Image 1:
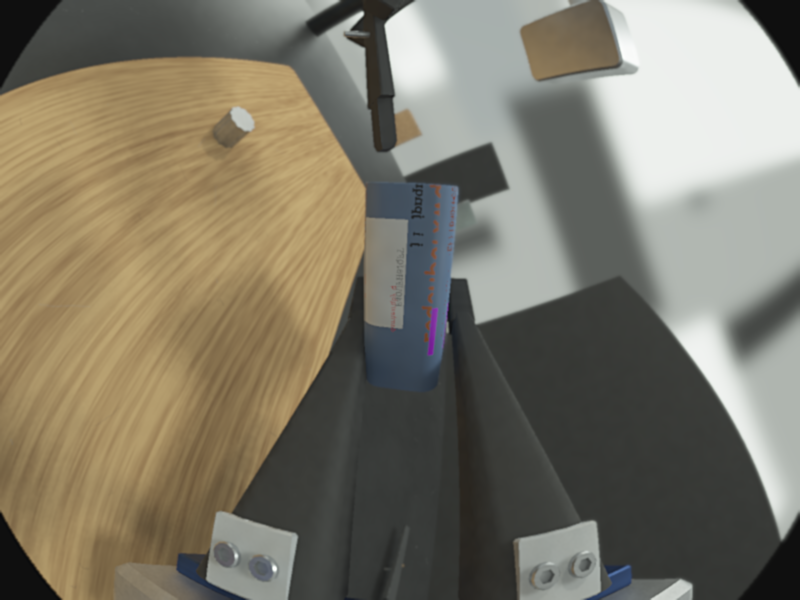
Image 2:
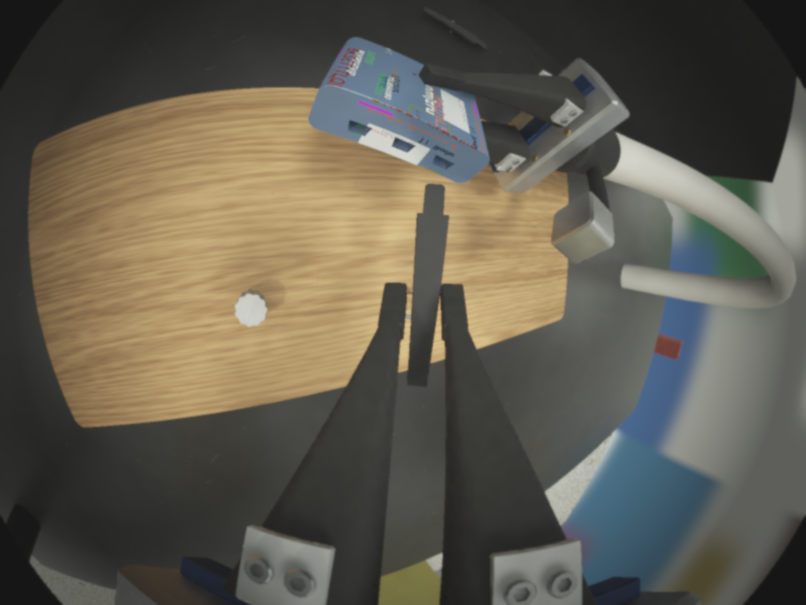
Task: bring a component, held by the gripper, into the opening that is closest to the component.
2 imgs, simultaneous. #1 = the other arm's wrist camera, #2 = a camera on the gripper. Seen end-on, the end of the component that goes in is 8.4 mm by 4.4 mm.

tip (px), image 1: (385, 150)
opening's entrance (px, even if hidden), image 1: (401, 185)
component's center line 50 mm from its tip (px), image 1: (372, 15)
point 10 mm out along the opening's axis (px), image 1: (402, 151)
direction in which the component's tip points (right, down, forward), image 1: [0.09, 0.94, 0.34]
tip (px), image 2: (435, 186)
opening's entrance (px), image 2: (441, 163)
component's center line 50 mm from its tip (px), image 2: (425, 301)
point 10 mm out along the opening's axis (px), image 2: (442, 179)
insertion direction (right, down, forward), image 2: [0.04, -0.95, 0.32]
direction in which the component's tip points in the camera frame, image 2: [0.11, -0.97, 0.21]
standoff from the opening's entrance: 10.2 mm
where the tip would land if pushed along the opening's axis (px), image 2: (434, 169)
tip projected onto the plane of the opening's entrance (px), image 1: (383, 184)
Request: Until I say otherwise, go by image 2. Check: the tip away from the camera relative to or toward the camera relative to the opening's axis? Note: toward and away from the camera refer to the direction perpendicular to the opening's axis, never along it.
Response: away
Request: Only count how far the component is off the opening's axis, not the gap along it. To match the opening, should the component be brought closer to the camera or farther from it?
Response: Closer
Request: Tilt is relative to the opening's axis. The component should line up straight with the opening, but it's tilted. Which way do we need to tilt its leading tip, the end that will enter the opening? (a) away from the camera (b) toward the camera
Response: a
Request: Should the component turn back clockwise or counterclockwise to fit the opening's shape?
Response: clockwise
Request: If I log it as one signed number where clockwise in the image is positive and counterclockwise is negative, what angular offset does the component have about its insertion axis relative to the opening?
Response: -31.6°
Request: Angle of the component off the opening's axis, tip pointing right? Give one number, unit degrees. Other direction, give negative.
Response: +4.6
